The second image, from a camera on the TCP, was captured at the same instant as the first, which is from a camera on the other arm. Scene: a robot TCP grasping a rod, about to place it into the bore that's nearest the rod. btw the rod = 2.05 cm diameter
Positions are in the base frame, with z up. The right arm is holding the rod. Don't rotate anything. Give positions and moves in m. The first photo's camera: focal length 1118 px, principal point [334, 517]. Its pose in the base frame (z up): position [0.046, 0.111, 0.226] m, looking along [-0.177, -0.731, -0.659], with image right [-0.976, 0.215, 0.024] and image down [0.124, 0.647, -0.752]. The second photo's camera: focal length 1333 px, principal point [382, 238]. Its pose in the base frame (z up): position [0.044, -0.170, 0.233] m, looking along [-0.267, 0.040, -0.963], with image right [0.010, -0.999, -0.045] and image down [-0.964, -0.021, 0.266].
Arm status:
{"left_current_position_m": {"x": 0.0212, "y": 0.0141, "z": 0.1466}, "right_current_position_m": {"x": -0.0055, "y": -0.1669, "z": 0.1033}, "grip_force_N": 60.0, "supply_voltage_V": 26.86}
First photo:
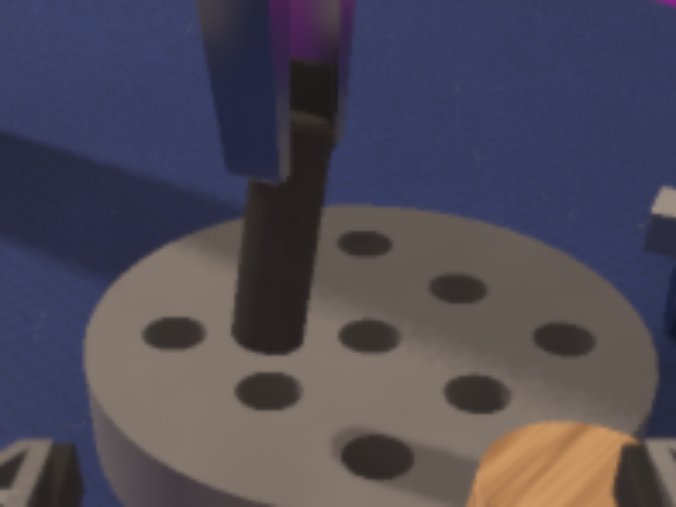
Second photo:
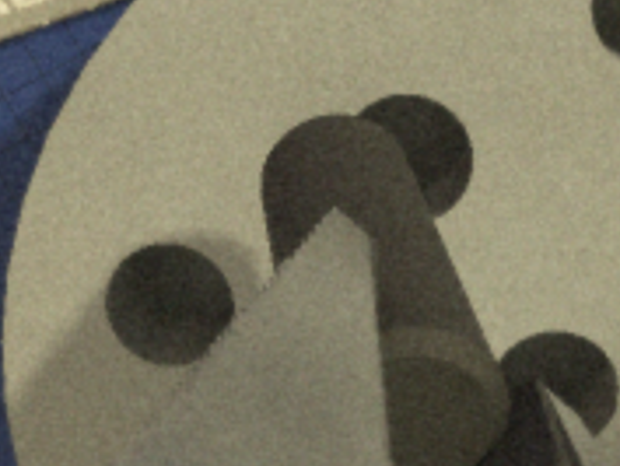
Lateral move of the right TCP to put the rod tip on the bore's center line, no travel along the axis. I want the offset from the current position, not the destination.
{"x": -0.0021, "y": -0.0093, "z": 0.0000}
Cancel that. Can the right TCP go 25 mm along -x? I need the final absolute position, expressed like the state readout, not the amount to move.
{"x": -0.0305, "y": -0.1669, "z": 0.1033}
